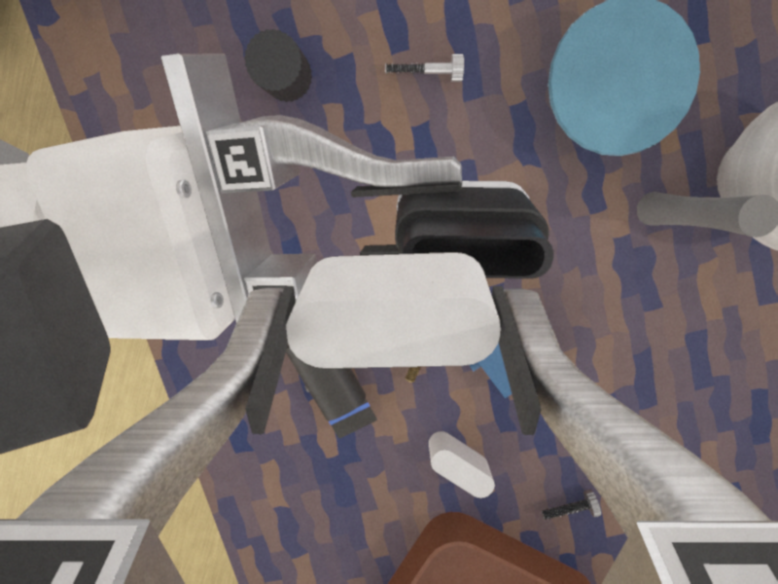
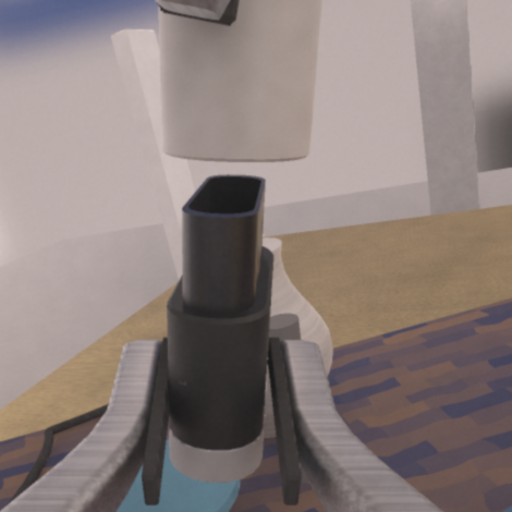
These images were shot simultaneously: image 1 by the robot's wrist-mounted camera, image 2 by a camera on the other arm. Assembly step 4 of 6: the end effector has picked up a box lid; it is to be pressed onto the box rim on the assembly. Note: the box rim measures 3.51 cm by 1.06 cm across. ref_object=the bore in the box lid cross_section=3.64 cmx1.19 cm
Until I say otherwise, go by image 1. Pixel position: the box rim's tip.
(477, 257)

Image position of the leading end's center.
(395, 284)

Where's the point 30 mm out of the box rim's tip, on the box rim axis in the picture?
(497, 322)

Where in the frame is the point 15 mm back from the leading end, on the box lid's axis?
(393, 318)

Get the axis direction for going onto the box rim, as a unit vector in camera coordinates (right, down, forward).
[0.04, -0.45, 0.89]

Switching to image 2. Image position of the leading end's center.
(239, 141)

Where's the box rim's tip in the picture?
(229, 192)

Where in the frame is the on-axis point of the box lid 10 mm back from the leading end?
(242, 45)

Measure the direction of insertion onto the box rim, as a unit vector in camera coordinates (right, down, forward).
[-0.02, 0.91, 0.42]

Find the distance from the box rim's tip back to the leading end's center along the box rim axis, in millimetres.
9.5 mm

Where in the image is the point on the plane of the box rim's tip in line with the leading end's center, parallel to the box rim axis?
(236, 220)

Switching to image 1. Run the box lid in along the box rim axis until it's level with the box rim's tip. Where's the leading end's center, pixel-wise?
(396, 266)

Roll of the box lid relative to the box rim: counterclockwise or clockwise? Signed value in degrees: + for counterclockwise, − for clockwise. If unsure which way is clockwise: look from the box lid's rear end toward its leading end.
3

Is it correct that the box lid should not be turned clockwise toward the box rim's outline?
No

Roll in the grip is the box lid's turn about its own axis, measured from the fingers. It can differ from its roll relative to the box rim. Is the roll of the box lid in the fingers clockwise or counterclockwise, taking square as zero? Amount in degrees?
Counterclockwise, 3 degrees

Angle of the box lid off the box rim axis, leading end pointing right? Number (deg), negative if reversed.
0

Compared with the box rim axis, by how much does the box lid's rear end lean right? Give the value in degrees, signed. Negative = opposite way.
0

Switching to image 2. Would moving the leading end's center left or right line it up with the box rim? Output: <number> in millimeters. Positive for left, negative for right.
1.2

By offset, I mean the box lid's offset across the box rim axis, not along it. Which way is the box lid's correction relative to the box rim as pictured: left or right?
Left
